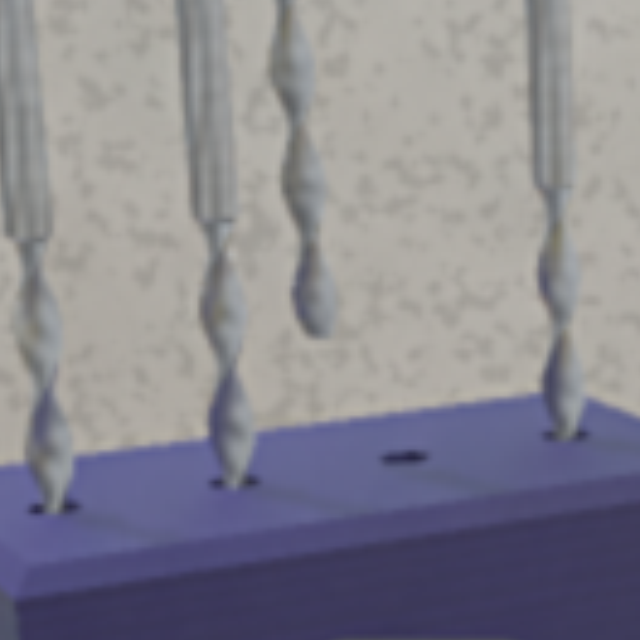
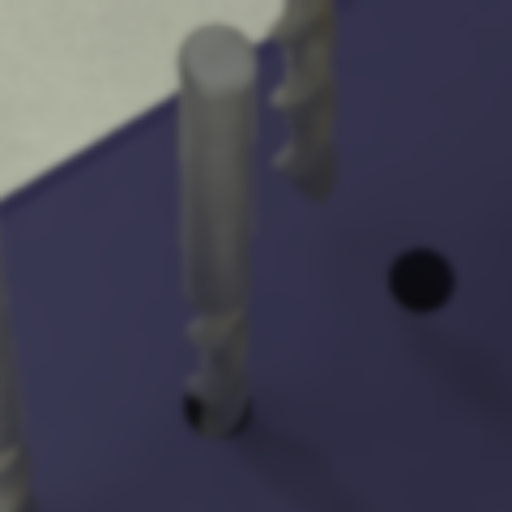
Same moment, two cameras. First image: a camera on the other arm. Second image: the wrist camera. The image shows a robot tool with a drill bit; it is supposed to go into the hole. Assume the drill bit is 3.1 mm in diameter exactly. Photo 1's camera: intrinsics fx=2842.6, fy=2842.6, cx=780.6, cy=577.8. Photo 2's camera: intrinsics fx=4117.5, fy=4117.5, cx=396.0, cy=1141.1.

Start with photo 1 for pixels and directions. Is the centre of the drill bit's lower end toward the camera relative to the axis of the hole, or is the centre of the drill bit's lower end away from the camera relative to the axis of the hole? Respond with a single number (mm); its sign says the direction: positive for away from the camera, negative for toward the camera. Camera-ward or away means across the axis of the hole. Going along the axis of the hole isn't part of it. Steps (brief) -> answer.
Photo 1: lower end at (317, 335), hole at (404, 457)
Photo 2: lower end at (306, 179), hole at (421, 280)
Let g be the gap along the axis, d the offset away from photo 1's camera, and s the offset to the right in photo 1
s ≈ -5.4 mm
In photo 1 it looks 8.7 mm out along the axis: 0.97 g + 0.23 d = 8.7
In photo 2 it looks 3.9 mm out along the axis: 0.34 g + 0.88 d + 0.32 s = 3.9
Solving: g = 8.2 mm, d = 3.2 mm
So: +3.2
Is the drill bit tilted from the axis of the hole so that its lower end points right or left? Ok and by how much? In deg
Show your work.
Lower end at (317, 335)
20 mm back along its center line: (289, 42)
If it were straight, that would be at (298, 41)
The difference has a component of 9.4 px left
At about 15.13 px/mm, that's 9.4 / 15.13 = 0.6 mm
Its back end leans asin(0.6 / 20) = 2° that way, so its lower end points right
So: right, 2 degrees
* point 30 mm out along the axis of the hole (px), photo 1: (379, 15)
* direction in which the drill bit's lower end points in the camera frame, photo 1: [0.05, 0.96, 0.27]
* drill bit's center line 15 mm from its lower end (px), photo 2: (302, 55)
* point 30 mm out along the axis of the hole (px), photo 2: (455, 40)
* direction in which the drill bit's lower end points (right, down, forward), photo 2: [-0.01, 0.14, 0.99]
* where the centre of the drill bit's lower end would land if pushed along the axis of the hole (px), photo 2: (302, 239)
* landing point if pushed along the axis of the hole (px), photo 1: (325, 451)
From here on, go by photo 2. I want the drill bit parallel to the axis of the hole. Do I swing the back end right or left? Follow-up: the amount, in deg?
right, 2 degrees
